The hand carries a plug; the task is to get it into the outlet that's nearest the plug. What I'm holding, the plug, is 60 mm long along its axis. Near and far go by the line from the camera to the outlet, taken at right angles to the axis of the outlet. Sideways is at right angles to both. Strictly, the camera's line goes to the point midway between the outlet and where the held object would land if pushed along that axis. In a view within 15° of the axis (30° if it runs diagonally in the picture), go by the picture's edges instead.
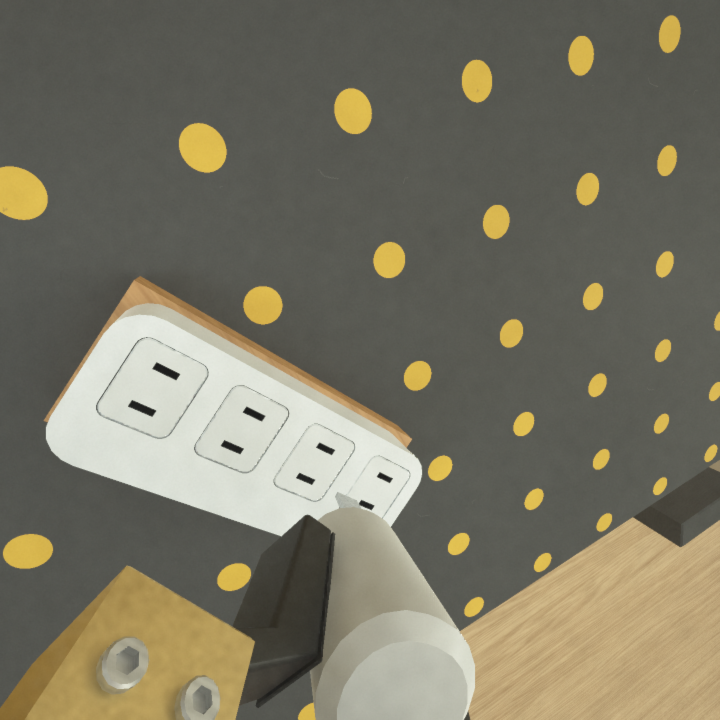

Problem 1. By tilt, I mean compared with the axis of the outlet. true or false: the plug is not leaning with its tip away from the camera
false
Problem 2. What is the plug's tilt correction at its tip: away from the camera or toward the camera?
The tip needs 17° toward the camera.
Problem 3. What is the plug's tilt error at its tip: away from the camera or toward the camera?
The tip is off by 17° away from the camera.
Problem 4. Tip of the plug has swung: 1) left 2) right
2
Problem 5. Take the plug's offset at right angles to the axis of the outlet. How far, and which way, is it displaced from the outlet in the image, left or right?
2.3 mm left
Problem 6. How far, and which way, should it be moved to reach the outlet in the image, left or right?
2.3 mm right
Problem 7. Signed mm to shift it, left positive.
-2.3 mm
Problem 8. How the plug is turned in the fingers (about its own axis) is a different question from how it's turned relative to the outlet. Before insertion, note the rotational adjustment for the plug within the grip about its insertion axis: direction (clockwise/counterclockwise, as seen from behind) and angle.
Clockwise, 13°
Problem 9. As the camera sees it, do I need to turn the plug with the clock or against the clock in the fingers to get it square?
with
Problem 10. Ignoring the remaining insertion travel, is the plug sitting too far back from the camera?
No.
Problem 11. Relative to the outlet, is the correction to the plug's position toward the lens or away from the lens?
Away from the lens
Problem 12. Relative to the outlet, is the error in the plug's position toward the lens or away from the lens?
Toward the lens
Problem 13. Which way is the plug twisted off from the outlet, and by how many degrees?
Counterclockwise, 5°
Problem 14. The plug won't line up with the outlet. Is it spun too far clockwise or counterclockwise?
It's spun 5° too far counterclockwise.
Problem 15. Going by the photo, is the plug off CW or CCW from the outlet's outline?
It's off 5° CCW.
